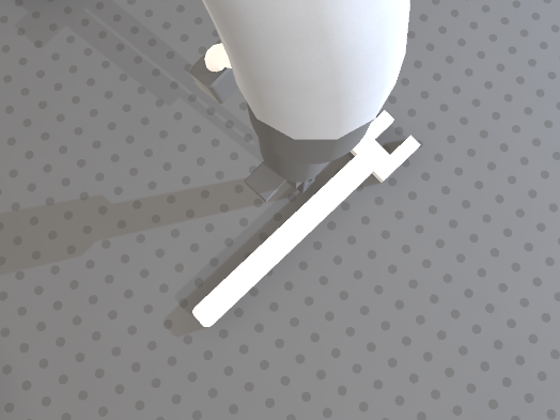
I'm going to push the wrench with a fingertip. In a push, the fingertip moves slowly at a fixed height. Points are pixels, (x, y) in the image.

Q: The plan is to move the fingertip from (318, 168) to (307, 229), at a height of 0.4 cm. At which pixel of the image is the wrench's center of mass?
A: (313, 212)

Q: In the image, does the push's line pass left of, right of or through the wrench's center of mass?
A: Through it

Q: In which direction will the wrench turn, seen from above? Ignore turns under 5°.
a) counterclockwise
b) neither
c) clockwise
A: b
